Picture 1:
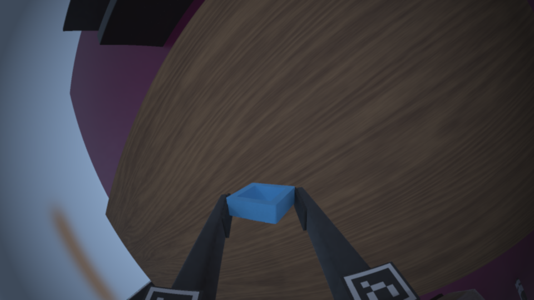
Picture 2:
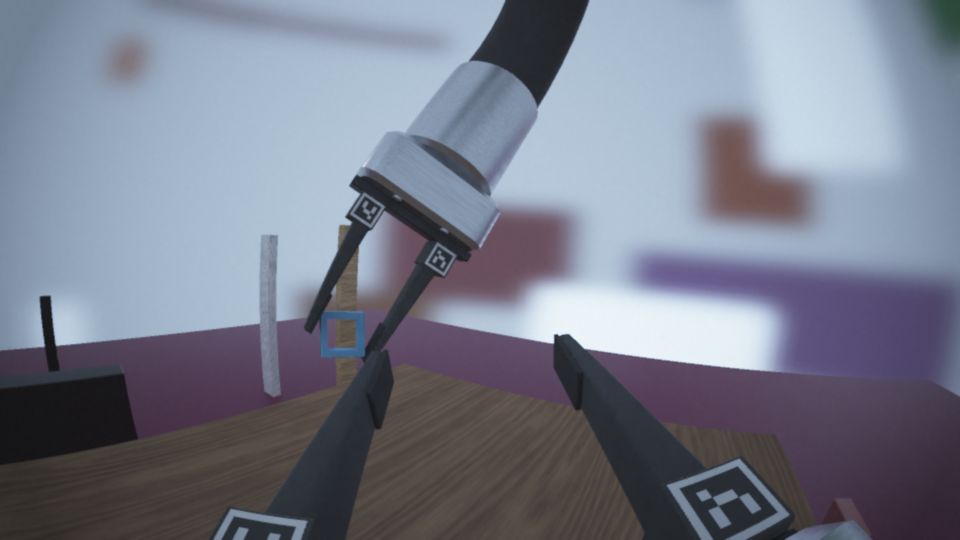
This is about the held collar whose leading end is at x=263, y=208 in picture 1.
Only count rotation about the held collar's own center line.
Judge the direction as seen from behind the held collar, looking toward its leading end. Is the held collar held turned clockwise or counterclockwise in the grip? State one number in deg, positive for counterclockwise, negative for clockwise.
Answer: -29
